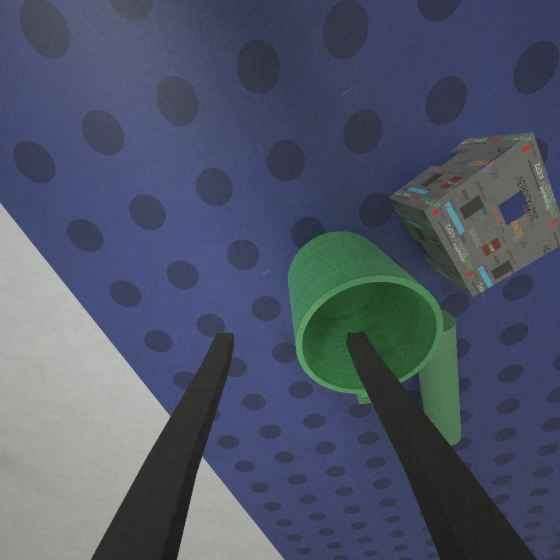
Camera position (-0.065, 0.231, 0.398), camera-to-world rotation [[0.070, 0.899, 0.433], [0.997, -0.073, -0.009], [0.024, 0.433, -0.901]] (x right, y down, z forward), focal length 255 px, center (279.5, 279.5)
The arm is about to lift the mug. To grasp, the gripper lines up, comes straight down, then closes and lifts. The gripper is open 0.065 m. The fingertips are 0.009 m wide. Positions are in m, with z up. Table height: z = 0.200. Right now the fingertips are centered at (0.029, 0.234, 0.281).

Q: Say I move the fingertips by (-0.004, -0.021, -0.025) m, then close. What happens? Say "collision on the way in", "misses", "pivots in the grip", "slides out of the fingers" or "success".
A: success

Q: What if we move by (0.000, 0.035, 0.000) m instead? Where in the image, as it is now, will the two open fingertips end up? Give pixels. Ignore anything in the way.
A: (294, 335) and (406, 334)

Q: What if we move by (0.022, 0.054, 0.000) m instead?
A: (327, 361) and (433, 360)

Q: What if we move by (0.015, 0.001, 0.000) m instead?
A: (238, 359) and (347, 358)

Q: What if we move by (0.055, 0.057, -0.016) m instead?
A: (327, 380) and (416, 379)
